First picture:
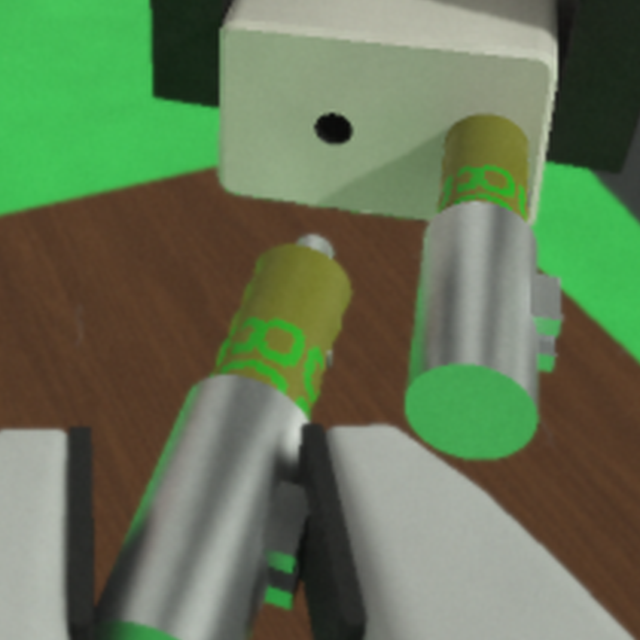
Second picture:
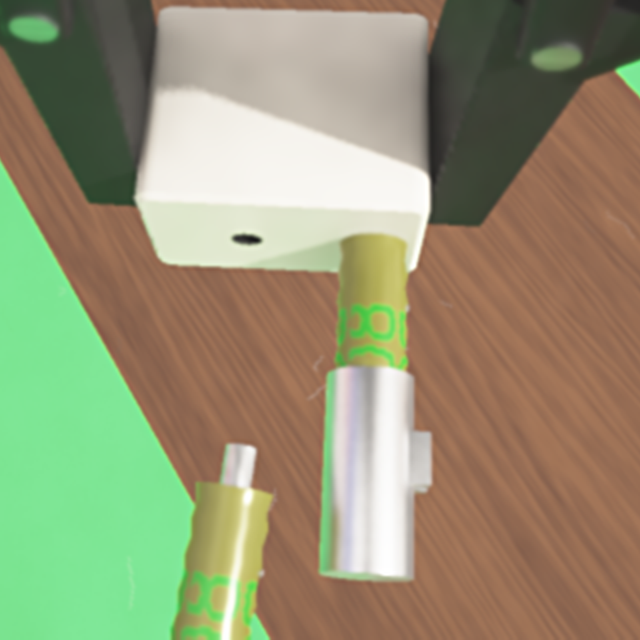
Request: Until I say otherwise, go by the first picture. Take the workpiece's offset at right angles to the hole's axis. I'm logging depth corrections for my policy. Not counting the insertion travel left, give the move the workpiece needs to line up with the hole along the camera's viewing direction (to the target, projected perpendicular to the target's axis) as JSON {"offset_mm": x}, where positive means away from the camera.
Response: {"offset_mm": 5.2}
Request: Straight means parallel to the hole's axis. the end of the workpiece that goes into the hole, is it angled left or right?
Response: right
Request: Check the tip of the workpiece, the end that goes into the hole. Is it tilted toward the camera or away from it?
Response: Toward the camera
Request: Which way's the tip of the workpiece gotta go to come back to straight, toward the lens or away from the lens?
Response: Away
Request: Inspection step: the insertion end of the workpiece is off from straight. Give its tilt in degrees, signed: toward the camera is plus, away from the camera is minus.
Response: 4°
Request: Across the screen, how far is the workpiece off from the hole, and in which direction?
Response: 1.0 mm to the right
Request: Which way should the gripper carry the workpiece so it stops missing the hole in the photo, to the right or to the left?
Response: It should carry it to the left.
